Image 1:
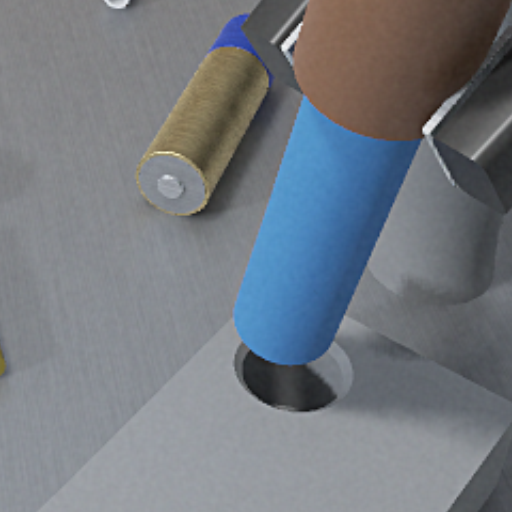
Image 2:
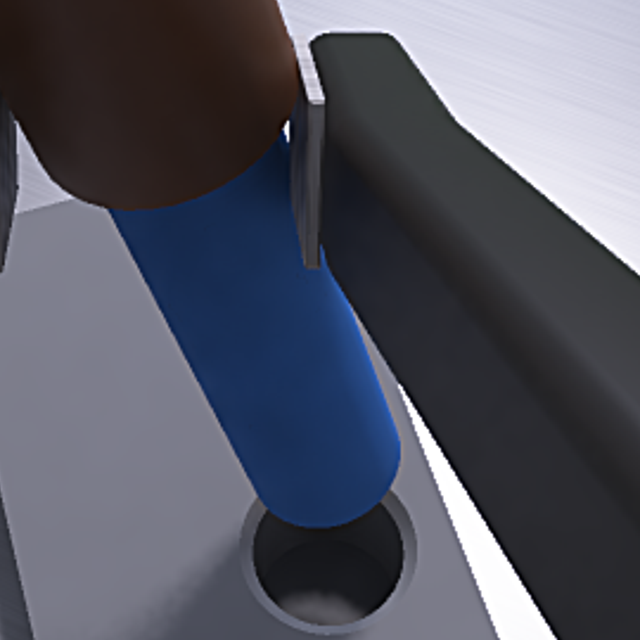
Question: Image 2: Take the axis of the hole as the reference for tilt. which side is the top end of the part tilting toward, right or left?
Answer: left
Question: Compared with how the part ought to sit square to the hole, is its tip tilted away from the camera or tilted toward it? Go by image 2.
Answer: Toward it
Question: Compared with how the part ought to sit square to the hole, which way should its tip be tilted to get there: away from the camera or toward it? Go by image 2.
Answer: Away from the camera
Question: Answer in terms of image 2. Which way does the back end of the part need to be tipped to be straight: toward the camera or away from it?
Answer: The back end needs to be tipped toward the camera.
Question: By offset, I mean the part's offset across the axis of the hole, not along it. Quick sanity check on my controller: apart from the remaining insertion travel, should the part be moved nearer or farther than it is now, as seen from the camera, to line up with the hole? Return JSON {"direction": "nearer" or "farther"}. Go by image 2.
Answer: {"direction": "nearer"}
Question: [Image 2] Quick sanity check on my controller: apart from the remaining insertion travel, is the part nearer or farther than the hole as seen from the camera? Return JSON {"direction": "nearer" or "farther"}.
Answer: {"direction": "farther"}
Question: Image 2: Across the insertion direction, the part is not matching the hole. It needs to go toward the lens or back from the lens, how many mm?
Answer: Toward the lens, 4.9 mm.
